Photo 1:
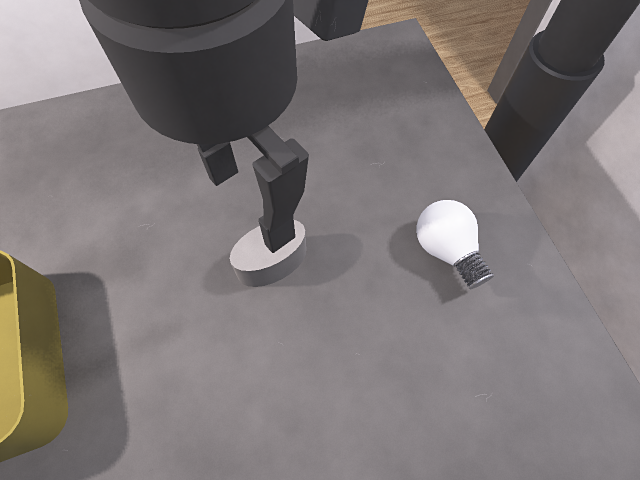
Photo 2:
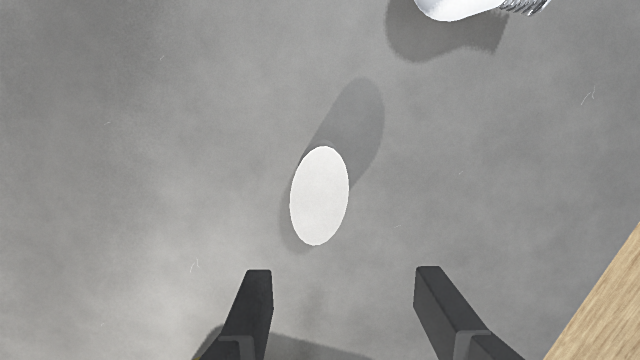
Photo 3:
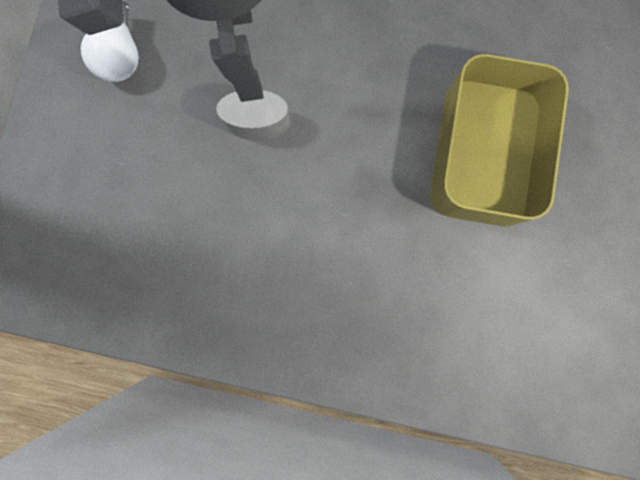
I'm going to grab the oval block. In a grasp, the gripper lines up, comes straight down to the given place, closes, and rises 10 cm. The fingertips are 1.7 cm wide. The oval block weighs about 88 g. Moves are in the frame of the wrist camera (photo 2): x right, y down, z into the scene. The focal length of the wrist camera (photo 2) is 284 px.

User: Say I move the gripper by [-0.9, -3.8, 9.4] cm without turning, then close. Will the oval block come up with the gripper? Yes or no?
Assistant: Yes

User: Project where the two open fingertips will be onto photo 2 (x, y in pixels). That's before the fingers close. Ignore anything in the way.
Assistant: [281, 189] and [359, 187]

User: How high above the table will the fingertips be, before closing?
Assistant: 3.1 cm

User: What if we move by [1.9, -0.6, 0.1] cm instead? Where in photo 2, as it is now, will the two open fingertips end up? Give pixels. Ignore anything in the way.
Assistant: [320, 273] and [459, 270]

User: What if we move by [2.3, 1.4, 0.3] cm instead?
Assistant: [329, 320] and [466, 317]

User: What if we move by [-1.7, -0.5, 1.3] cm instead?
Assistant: [240, 268] and [366, 265]

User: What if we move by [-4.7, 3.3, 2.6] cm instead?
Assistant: [186, 336] and [301, 334]

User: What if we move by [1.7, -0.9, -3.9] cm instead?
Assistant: [312, 314] and [524, 309]

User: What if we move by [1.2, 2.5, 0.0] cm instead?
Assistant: [302, 351] and [443, 348]

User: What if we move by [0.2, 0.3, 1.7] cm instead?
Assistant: [284, 282] and [407, 280]
